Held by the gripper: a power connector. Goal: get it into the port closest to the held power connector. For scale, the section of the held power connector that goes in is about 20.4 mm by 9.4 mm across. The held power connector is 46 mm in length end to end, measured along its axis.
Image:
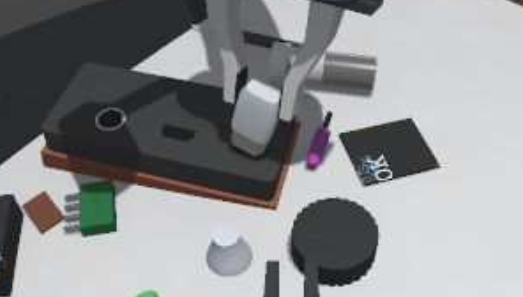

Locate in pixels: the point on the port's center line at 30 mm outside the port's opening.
(250, 112)
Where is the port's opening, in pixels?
(249, 148)
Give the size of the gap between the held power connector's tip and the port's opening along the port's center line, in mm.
5.4 mm
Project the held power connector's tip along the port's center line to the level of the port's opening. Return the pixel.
(246, 151)
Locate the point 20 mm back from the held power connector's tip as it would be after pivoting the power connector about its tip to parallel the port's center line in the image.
(247, 120)
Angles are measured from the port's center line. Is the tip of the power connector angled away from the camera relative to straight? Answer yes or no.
yes
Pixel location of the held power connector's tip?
(246, 145)
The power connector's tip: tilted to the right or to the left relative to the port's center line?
Left
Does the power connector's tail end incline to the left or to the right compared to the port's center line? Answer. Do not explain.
Right
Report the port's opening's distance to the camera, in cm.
34.2 cm
